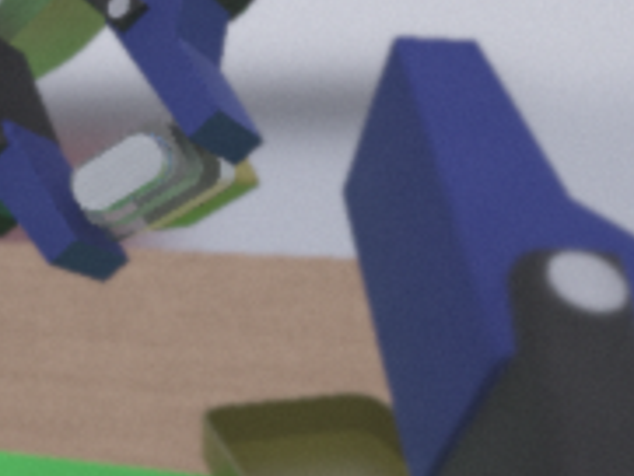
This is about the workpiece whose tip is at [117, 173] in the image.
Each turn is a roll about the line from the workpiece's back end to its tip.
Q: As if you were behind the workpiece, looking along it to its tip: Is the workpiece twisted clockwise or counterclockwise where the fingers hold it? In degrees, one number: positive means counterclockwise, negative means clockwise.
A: 10
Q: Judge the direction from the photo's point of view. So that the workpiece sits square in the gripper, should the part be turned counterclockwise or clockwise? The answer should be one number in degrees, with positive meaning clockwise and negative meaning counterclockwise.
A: -10
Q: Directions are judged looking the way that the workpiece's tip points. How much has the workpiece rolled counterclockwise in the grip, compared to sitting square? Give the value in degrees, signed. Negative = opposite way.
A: 10
